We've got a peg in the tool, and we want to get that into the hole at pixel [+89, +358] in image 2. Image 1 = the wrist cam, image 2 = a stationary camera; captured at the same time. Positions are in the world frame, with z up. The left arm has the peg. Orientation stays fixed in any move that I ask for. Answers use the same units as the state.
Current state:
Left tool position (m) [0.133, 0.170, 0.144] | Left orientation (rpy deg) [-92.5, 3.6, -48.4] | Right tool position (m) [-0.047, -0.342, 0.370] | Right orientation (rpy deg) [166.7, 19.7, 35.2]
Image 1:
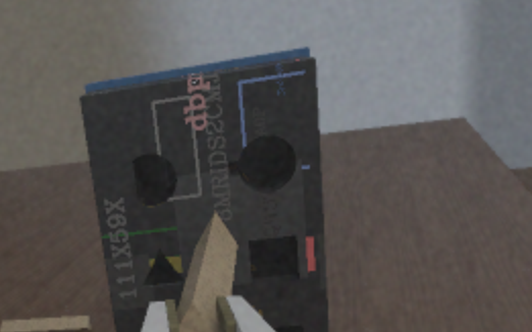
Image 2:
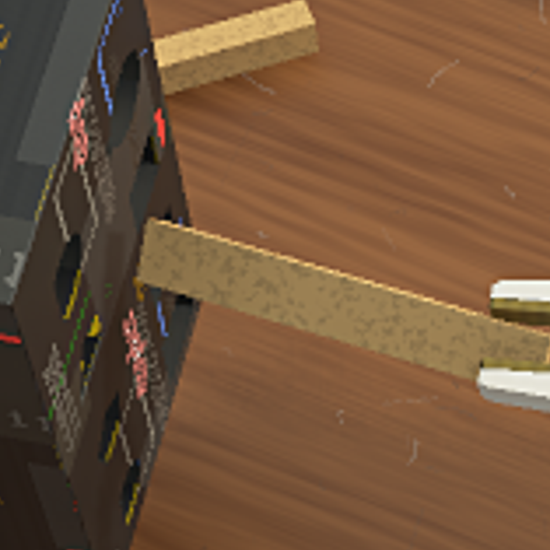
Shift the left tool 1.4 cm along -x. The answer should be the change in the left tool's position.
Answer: [-0.014, 0.000, 0.000]
